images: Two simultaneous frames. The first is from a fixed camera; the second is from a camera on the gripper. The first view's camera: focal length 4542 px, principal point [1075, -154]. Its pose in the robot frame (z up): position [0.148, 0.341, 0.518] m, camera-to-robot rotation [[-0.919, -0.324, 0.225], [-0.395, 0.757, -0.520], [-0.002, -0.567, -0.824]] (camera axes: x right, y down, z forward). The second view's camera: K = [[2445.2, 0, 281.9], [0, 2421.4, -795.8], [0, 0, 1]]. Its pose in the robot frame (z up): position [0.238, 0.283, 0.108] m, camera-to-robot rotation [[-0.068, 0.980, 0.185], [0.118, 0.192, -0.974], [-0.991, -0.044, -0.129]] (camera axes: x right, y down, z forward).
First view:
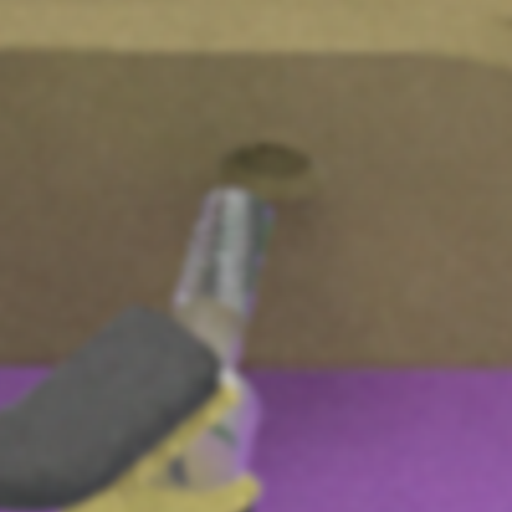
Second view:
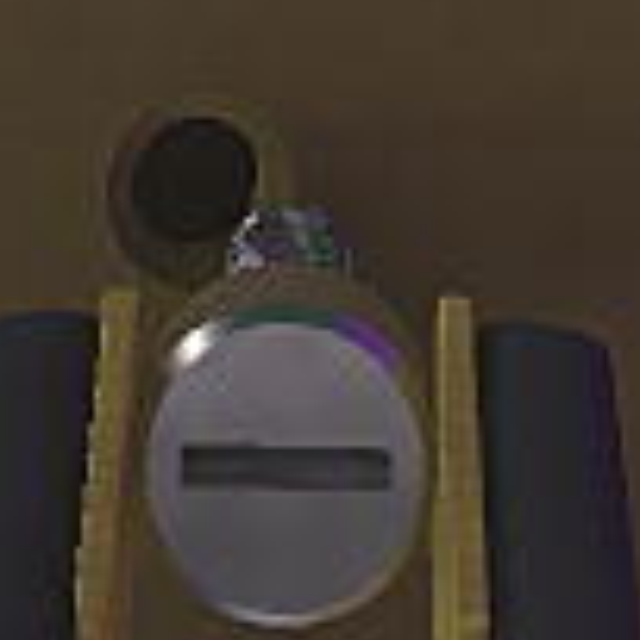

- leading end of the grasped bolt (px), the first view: [238, 209]
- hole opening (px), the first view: [271, 172]
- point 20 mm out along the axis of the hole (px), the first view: [250, 334]
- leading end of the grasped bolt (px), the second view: [288, 267]
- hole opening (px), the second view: [200, 191]
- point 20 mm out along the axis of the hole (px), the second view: [238, 261]
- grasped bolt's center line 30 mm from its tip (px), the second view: [285, 445]
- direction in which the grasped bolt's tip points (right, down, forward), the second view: [0.01, 0.13, 0.99]
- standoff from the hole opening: 2 mm
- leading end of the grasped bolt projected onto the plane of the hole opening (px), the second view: [285, 261]
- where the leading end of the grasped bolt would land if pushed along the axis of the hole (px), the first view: [240, 197]

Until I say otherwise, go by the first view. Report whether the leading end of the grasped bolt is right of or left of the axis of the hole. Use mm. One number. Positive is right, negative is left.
-3

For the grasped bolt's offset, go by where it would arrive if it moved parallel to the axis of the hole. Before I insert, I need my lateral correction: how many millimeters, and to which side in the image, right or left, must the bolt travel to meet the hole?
3 mm, right

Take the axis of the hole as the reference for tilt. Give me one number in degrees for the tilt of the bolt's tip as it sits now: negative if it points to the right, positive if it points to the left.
-5.7°

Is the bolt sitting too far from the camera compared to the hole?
Yes

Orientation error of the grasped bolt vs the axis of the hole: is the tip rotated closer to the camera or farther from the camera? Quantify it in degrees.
farther, 7.2°

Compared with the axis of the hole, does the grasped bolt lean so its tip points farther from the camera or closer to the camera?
farther
